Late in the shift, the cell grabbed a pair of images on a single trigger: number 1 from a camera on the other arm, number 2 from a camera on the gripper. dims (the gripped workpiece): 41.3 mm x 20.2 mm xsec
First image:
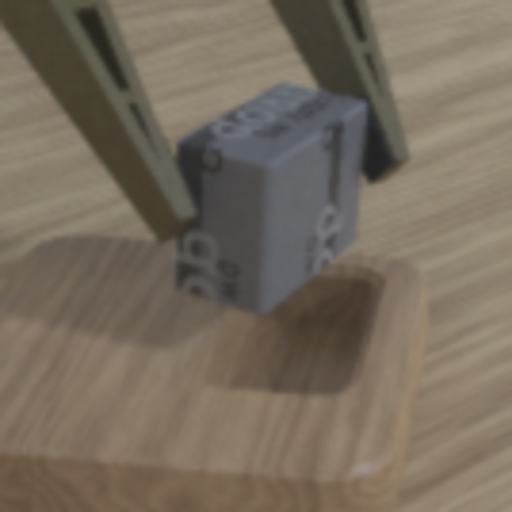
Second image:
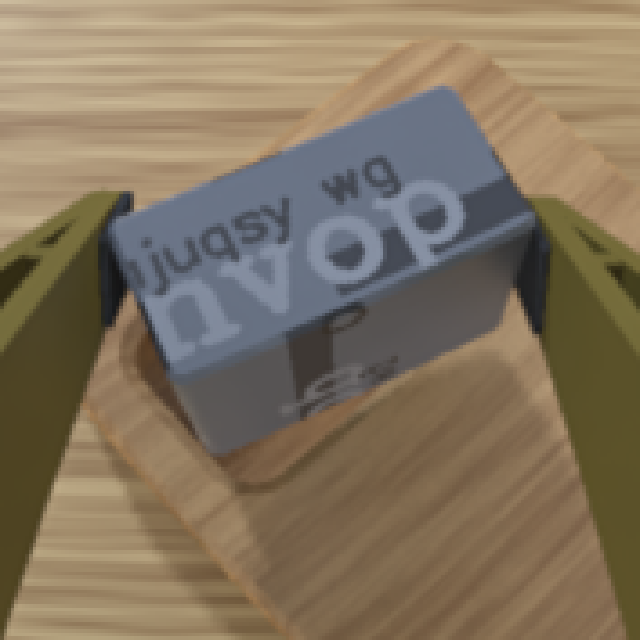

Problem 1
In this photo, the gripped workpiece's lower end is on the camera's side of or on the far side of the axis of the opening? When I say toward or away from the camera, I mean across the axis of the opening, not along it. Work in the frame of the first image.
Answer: Far side

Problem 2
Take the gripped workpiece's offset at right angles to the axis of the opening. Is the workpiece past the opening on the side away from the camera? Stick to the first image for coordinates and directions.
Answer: Yes

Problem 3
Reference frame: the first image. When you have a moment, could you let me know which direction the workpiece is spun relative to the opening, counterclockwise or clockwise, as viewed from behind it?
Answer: Clockwise

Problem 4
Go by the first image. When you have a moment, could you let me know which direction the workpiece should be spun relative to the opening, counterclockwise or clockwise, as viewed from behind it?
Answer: Counterclockwise

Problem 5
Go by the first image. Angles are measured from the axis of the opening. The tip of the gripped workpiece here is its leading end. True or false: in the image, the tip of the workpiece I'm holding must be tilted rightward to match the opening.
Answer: True

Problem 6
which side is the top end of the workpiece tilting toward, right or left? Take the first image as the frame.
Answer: right

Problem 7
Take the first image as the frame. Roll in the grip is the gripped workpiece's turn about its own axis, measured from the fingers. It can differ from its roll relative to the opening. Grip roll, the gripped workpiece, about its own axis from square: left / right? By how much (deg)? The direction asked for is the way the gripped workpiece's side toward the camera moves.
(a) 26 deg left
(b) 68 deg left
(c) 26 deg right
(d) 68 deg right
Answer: c

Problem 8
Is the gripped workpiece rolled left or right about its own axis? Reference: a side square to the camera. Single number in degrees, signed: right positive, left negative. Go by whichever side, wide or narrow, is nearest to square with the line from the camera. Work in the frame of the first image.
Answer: -27

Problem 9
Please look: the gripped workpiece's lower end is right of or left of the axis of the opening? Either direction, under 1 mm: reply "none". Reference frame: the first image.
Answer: Left

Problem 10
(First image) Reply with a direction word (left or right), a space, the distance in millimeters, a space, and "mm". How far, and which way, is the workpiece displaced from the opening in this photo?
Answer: left 4.8 mm
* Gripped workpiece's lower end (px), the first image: [269, 264]
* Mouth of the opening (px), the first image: [294, 322]
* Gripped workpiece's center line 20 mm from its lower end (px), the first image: [273, 171]
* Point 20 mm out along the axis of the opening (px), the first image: [293, 232]
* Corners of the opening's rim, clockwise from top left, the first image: [250, 261], [379, 271], [345, 392], [197, 380]
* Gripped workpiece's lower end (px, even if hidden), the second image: [328, 327]
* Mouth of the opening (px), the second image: [315, 310]
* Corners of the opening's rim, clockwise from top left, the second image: [116, 347], [372, 145], [505, 270], [249, 497]
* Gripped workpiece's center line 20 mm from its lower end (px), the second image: [324, 264]
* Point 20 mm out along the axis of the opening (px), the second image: [321, 253]
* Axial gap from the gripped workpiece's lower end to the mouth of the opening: 10.8 mm
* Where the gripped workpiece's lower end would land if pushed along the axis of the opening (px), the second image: [324, 353]
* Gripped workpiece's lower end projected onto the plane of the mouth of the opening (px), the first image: [270, 312]

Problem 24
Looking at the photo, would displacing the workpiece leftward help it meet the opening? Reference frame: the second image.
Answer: Yes
